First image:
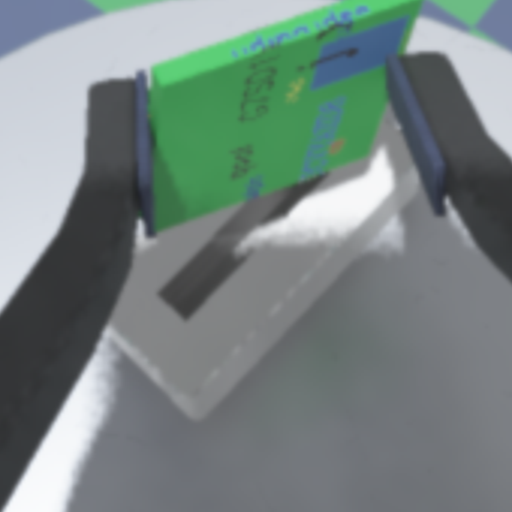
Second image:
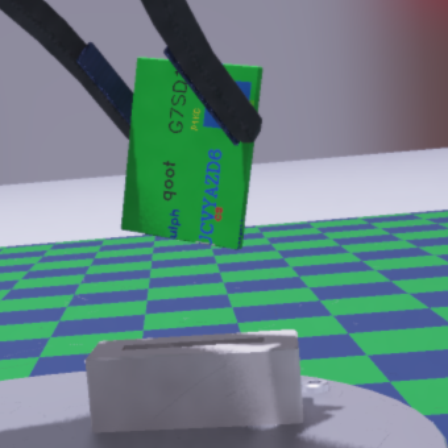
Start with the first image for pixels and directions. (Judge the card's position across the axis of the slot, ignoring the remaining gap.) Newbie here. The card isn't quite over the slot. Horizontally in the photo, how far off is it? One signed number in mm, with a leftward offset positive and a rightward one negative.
-0.7 mm

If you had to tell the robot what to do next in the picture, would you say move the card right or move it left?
I'd say move it left.

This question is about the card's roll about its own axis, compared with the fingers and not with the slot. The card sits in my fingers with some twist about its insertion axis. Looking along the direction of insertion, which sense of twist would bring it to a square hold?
Clockwise

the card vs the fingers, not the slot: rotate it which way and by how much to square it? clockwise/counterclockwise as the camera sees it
clockwise, 18°

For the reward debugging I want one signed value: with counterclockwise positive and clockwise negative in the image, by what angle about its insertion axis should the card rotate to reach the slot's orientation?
22°

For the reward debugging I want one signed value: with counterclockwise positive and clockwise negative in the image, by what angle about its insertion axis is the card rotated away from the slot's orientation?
-22°

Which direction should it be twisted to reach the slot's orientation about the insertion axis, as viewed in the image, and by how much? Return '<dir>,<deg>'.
counterclockwise,22

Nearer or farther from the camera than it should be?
nearer

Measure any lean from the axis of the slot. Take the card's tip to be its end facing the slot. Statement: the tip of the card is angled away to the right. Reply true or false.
false

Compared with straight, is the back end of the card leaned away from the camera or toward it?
Away from the camera

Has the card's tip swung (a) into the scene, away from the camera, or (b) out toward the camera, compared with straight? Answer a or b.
b

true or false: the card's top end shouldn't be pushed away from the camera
true
